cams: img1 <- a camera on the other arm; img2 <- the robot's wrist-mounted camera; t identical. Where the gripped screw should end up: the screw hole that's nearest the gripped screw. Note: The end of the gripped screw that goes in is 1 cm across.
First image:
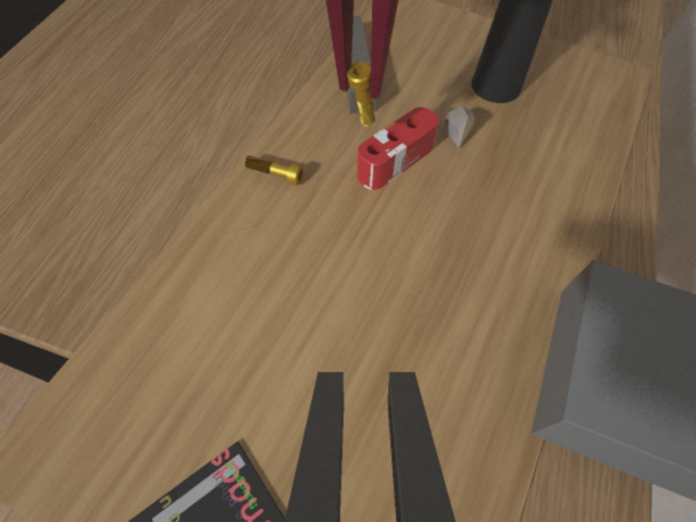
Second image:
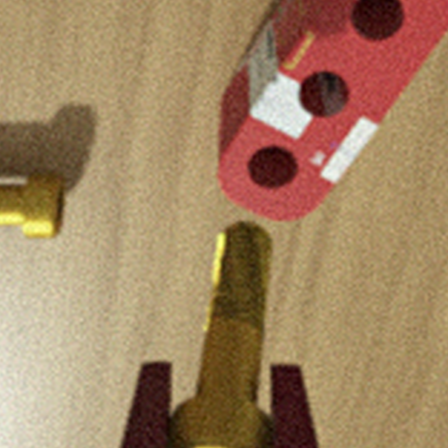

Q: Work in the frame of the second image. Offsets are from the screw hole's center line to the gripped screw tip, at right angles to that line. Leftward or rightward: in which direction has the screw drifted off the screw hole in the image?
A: Leftward
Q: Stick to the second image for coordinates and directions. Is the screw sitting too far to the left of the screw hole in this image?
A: Yes
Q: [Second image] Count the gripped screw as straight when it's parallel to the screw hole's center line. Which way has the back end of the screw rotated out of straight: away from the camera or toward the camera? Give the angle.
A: Away from the camera, 9°
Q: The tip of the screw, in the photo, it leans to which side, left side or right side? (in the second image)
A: right
